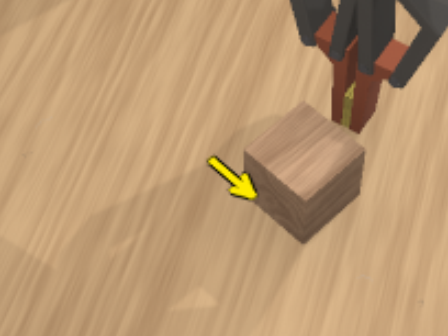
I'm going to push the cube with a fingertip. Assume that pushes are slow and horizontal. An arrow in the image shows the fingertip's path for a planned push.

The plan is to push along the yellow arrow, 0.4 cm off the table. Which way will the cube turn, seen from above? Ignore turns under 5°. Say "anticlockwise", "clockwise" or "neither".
anticlockwise
